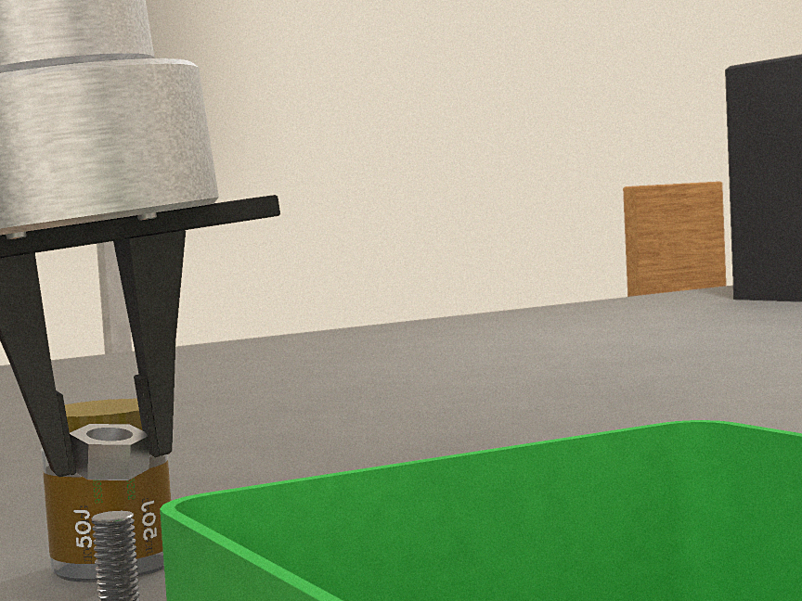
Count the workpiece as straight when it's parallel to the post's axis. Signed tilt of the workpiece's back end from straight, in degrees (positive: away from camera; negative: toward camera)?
-9°

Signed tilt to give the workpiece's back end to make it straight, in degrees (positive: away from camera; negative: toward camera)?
+9°

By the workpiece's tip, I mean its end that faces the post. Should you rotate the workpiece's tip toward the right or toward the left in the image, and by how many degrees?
Toward the right, 6°

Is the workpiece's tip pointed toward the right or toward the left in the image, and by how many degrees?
Toward the left, 6°
